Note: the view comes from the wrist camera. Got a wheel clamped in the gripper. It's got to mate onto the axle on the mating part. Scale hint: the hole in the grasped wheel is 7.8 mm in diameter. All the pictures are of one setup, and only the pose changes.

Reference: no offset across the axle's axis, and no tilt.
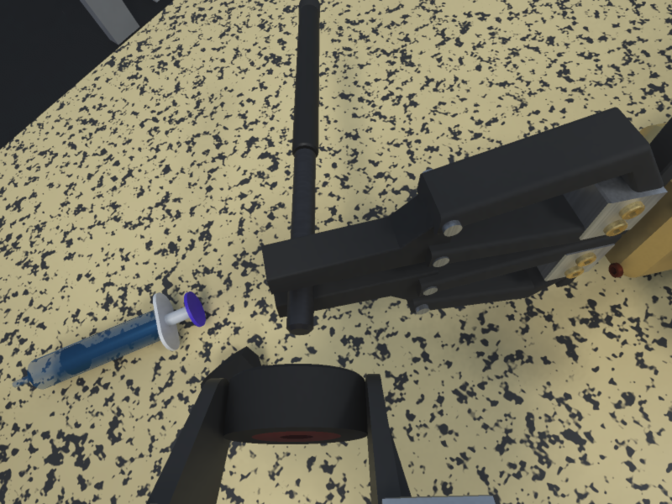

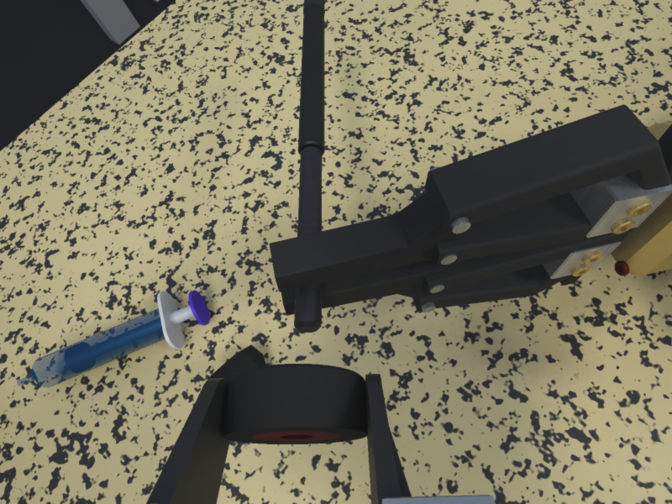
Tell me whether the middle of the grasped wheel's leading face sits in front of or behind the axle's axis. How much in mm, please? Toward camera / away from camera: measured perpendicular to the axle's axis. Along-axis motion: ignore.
0.4 mm behind

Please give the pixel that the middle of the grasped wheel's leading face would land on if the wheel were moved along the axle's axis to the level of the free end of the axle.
[299, 330]

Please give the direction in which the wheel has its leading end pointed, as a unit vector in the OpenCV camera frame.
[-0.02, -0.86, 0.51]

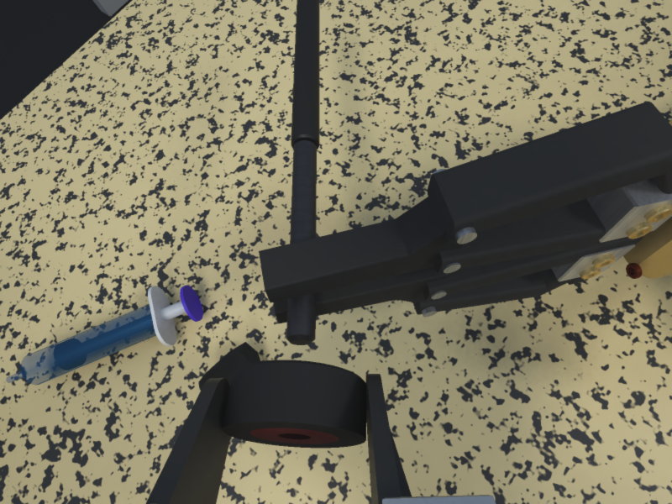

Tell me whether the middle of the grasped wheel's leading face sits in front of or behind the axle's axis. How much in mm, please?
4.8 mm behind

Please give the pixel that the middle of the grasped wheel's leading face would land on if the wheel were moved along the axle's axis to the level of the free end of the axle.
[301, 347]

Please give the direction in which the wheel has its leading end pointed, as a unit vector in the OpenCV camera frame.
[0.05, -0.83, 0.55]

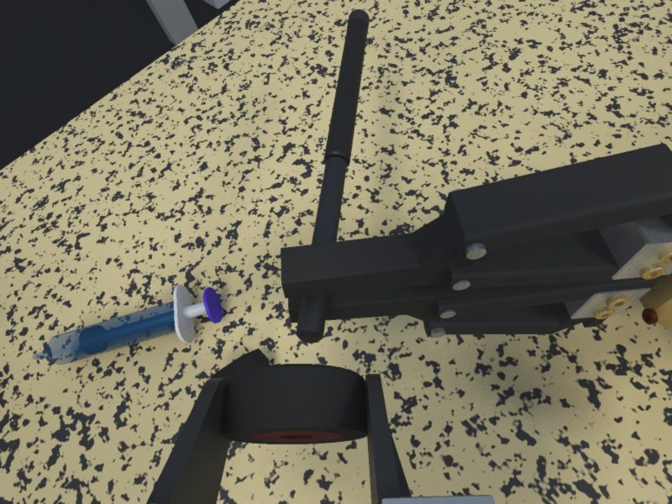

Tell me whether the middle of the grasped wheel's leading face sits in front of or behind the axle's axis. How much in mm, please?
1.2 mm behind

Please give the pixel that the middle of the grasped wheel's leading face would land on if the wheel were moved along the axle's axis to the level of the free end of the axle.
[304, 340]

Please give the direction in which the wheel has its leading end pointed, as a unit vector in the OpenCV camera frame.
[-0.02, -0.86, 0.51]

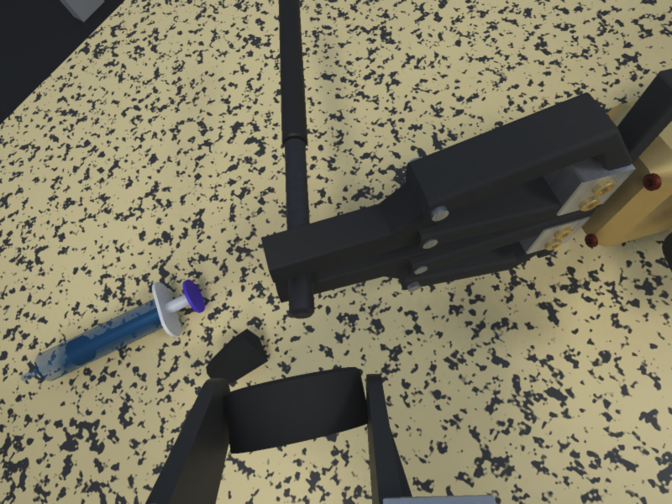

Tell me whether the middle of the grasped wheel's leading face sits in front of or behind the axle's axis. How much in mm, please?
6.9 mm in front

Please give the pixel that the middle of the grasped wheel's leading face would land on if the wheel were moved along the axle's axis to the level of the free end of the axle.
[291, 308]

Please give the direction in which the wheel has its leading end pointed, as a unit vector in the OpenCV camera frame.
[-0.20, -0.92, 0.33]

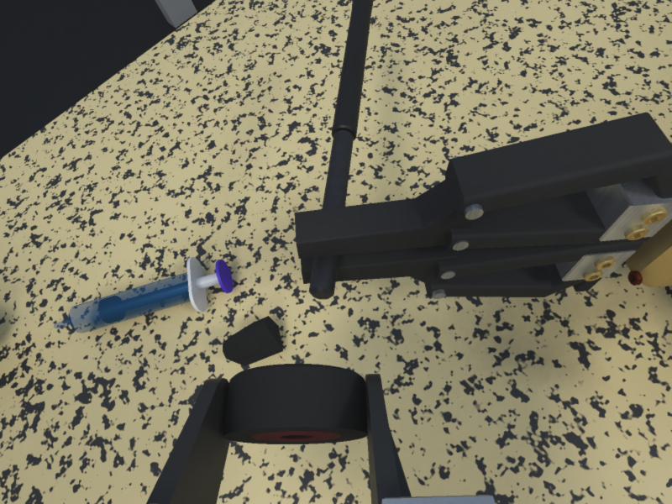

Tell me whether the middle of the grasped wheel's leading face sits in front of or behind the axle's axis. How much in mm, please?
2.9 mm in front

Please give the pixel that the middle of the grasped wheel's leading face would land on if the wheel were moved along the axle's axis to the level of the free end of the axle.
[312, 290]

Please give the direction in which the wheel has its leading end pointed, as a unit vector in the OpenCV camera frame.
[-0.02, -0.86, 0.51]
